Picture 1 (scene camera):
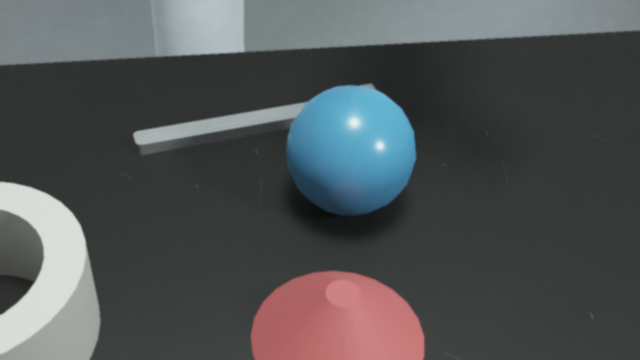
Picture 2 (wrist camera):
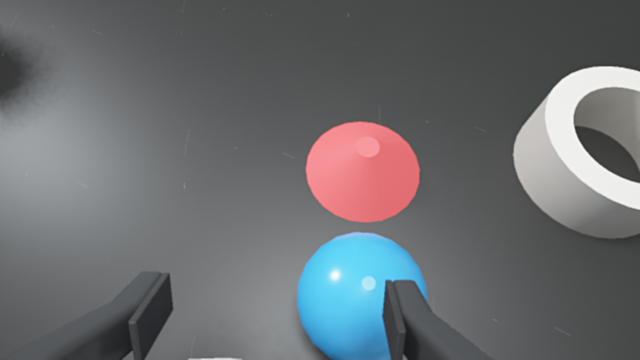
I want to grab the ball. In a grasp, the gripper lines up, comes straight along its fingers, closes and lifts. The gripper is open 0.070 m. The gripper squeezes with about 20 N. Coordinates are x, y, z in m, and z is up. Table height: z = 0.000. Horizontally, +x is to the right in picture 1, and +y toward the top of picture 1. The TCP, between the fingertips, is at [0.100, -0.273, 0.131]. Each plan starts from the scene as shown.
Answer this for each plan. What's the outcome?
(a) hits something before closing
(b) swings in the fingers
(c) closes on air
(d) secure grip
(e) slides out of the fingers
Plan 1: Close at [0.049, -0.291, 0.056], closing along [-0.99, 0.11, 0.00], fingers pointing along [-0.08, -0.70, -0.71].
a
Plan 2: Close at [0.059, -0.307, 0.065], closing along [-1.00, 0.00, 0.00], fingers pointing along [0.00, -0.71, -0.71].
e
